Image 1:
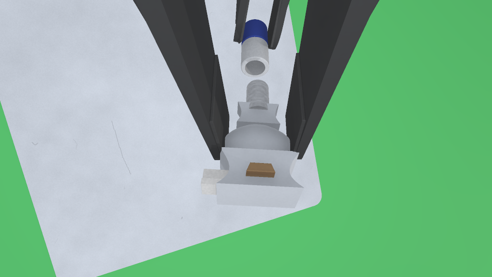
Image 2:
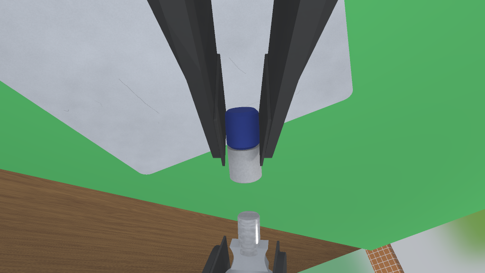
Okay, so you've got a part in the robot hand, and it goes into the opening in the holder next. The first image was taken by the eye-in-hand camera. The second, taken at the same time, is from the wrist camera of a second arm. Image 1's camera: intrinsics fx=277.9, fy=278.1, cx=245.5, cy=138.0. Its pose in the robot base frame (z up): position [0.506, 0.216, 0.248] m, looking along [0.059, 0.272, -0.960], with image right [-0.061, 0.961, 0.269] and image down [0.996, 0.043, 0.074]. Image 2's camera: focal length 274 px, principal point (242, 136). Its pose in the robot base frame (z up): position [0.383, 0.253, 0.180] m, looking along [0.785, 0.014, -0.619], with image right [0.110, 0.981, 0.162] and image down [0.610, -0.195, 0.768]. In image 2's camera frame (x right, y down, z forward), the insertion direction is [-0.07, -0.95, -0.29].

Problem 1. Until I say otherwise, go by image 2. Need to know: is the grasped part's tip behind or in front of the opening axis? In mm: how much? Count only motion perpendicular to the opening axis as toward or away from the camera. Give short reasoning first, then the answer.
Image 2: leading end at (248, 215), opening at (245, 176)
Image 1: leading end at (257, 87), opening at (255, 68)
Let g be the gap along the axis, d the offset away from image 2's camera, and s the offset to the right in image 2
s ≈ -0.1 mm
In image 2 it looks 15.8 mm out along the axis: 0.9 g - 0.43 d = 15.8
In image 1 it looks 8.0 mm out along the axis: 0.7 g + 0.69 d + 0.17 s = 8.0
Solving: g = 15.6 mm, d = -4.2 mm
Answer: in front, 4.2 mm

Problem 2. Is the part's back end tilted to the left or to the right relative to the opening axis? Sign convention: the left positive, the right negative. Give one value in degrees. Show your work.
Leading end at (248, 215)
20 mm back along its center line: (249, 260)
If it were straight, that would be at (251, 255)
The difference has a component of 2.0 px to the left
At about 2.35 px/mm, that's 2.0 / 2.35 = 0.9 mm
Its back end leans asin(0.9 / 20) = 3° that way, so its leading end points to the right
Answer: 3

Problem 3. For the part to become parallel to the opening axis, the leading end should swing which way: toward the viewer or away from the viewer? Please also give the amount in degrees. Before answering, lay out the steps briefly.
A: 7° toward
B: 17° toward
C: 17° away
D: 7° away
Leading end at (248, 215)
20 mm back along its center line: (249, 260)
If it were straight, that would be at (251, 255)
The difference has a component of 4.4 px toward the viewer
At about 1.69 px/mm, that's 4.4 / 1.69 = 2.6 mm
Its back end leans asin(2.6 / 20) = 7° that way, so its leading end points away from the viewer
Answer: A
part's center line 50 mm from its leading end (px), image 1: (258, 196)
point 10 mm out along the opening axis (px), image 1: (255, 84)
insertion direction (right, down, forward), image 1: [0.01, -0.85, 0.52]
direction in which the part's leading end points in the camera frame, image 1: [0.02, -0.77, 0.63]
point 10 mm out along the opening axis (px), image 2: (247, 198)
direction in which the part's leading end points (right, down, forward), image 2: [-0.03, -0.99, -0.17]
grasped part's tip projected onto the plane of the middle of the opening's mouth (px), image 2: (246, 181)
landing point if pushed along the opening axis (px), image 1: (257, 61)

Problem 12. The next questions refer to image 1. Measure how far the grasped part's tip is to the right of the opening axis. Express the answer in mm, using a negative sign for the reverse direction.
1.0

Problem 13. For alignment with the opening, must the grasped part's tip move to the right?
no
